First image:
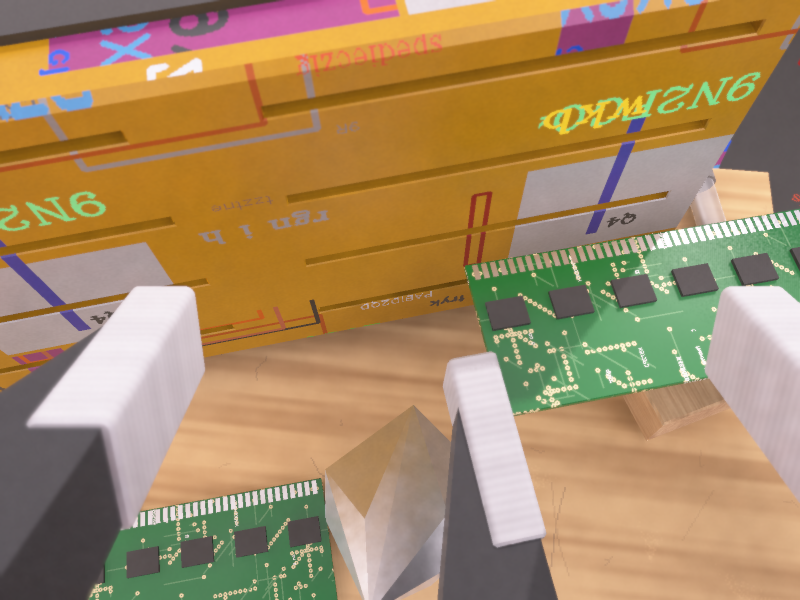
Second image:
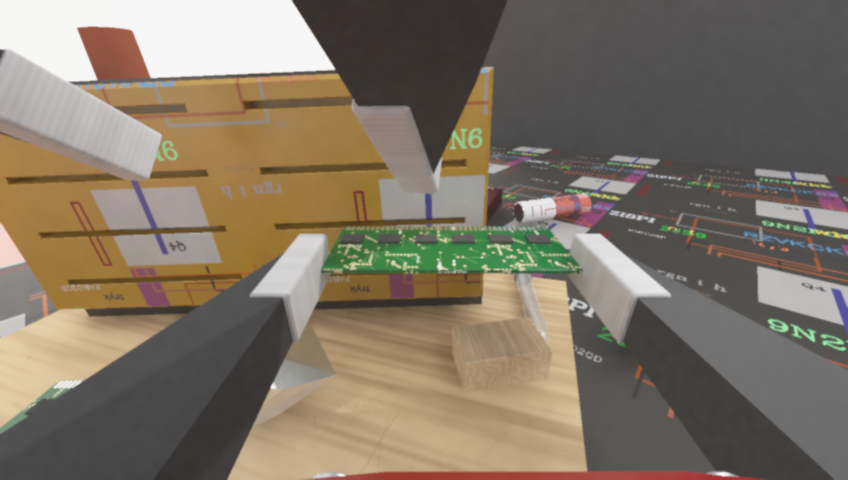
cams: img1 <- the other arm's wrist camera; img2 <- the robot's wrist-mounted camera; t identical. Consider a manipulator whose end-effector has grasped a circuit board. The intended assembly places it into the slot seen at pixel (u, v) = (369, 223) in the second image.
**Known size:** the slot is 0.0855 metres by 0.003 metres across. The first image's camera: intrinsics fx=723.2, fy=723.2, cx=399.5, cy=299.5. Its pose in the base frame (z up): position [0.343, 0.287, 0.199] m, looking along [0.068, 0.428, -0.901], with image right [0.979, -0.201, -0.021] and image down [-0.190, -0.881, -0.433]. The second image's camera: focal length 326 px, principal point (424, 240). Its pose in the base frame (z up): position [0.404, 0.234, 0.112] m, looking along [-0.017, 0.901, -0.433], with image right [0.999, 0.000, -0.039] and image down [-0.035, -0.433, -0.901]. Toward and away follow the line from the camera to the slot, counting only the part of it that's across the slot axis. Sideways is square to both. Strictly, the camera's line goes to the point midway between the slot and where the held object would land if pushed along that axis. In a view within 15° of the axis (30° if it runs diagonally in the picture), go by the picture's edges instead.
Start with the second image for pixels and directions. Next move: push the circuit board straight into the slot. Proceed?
Not yet. Twist the circuit board 2 degrees counterclockwise, as seen from its rear end. Move the circuit board 3.27 cm left and 0.69 cm farther from the camera. Then push it straight in.
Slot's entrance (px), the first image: (489, 228)
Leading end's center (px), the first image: (645, 236)
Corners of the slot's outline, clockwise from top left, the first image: (308, 259), (666, 191), (662, 199), (309, 265)
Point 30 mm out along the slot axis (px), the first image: (525, 347)
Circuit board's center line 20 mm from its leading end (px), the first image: (677, 315)
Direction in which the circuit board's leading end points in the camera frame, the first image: [-0.20, -0.88, 0.43]
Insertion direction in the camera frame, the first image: [-0.20, -0.88, 0.43]
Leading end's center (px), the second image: (445, 228)
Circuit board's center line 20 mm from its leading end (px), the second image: (448, 250)
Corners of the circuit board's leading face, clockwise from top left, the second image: (349, 226), (542, 226), (541, 229), (349, 229)
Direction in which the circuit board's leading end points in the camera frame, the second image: [0.00, -0.44, 0.90]
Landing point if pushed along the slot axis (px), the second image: (444, 219)
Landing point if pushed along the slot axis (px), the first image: (630, 199)
